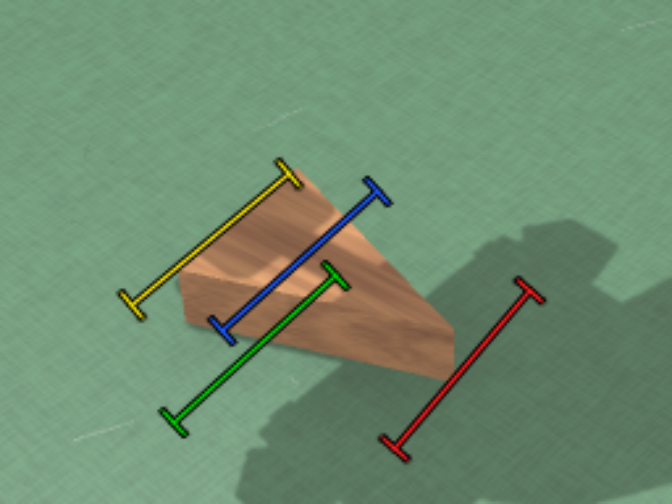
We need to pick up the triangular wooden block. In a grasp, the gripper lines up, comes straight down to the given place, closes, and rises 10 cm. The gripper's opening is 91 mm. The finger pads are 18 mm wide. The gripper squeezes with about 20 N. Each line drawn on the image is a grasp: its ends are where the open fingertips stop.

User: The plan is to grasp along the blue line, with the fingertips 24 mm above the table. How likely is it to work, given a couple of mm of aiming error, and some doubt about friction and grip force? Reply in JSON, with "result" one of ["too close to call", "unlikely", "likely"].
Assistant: {"result": "likely"}
